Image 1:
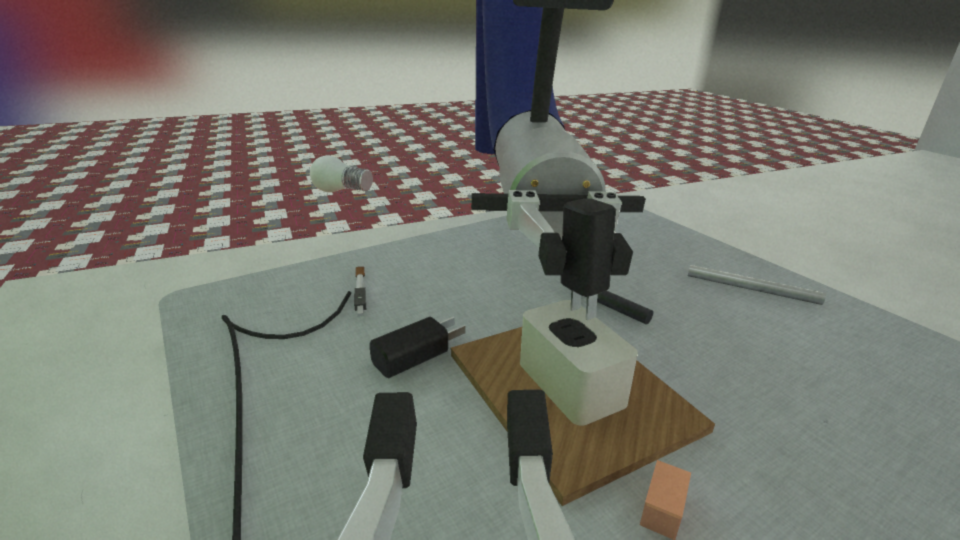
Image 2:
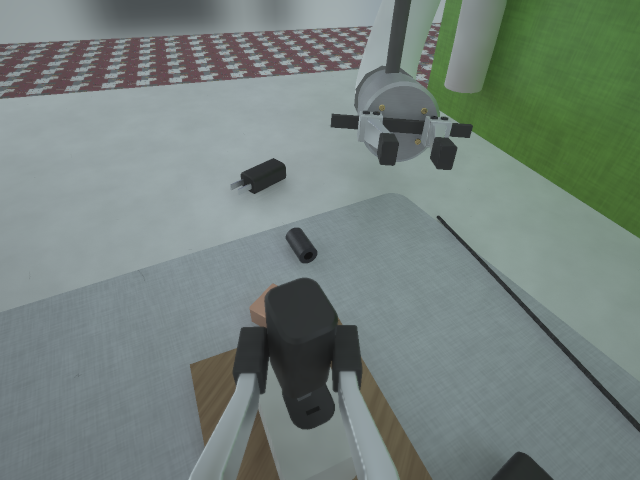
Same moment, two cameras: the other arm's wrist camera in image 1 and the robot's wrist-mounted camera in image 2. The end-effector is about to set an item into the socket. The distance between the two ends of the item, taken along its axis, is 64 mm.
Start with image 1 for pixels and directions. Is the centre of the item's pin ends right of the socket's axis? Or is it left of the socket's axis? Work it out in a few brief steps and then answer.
Tip at (582, 314), socket at (572, 332)
Gap along the axis ≈ 12.5 mm
Pushed straight in, it lands at (580, 332)
Its miss has a component of 8.1 px right
Scale that way ≈ 1.77 px/mm
Offset = 8.1 / 1.77 = 4.6 mm
Final answer: right
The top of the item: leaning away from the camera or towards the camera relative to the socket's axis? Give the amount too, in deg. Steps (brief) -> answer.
If it were straight, the item would be seen about 58° from end-on
It's seen about 61° from end-on
Its top leans 61 - 58 = 3° away from the camera, so its tip points towards the camera
Final answer: away, 3°
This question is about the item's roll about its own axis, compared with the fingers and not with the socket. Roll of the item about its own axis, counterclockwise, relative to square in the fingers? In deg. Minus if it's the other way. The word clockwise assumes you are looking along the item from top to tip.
26
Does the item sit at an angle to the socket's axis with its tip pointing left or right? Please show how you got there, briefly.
Tip at (582, 314)
50 mm back along its center line: (588, 230)
If it were straight, that would be at (593, 232)
The difference has a component of 5.6 px left
At about 1.96 px/mm, that's 5.6 / 1.96 = 2.9 mm
Its top leans asin(2.9 / 50) = 3° that way, so its tip points right
Final answer: right
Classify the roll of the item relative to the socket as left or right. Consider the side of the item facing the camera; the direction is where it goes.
right
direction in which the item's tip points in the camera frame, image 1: [0.02, 0.91, 0.40]
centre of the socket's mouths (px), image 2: (308, 398)
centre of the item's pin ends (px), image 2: (298, 384)
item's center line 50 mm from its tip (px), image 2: (300, 327)
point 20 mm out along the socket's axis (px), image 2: (307, 377)
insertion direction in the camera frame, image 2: [-0.02, 0.76, 0.65]
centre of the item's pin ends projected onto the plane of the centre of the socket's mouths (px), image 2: (298, 397)
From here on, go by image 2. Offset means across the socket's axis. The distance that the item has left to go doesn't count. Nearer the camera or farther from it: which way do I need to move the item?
Nearer the camera.
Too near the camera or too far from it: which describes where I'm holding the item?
Too far from it.
